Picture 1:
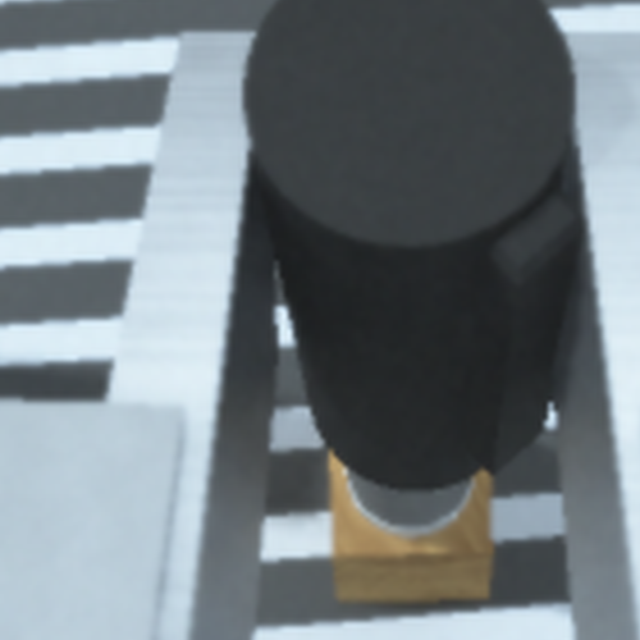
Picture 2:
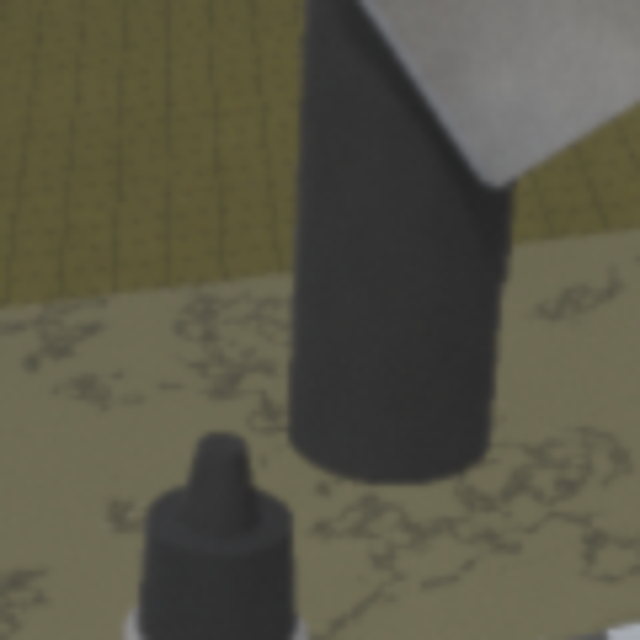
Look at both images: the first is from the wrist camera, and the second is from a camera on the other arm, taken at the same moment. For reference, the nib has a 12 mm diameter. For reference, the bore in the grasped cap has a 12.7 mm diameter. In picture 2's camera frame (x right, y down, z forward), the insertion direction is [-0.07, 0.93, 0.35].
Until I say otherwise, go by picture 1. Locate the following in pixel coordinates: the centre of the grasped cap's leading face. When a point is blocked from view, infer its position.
(416, 386)

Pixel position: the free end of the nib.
(408, 220)

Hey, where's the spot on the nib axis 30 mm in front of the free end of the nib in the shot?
(406, 40)

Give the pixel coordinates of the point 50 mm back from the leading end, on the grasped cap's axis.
(409, 88)

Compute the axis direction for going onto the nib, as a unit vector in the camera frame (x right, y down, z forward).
[0.00, 0.40, 0.92]

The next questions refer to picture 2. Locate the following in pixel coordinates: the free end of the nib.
(222, 443)

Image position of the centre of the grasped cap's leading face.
(388, 438)

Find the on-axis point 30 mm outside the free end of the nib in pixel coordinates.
(236, 49)

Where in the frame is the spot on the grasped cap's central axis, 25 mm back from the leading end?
(407, 116)

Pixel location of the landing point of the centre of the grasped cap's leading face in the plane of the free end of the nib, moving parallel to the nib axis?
(388, 440)

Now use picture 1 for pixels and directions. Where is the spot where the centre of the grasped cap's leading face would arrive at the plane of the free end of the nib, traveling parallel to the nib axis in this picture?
(416, 387)

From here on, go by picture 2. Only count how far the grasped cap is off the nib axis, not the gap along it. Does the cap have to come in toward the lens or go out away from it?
in

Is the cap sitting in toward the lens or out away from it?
out

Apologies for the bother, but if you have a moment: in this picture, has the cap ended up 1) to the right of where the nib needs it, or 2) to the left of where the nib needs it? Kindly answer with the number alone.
1
